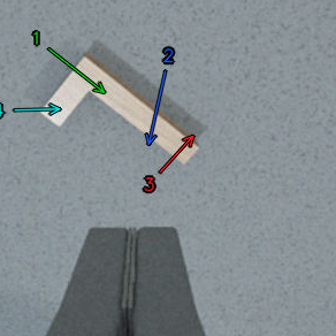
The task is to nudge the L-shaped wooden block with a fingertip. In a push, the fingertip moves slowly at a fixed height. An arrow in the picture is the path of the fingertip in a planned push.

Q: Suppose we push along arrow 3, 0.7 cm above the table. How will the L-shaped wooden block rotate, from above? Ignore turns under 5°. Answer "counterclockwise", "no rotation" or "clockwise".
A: counterclockwise
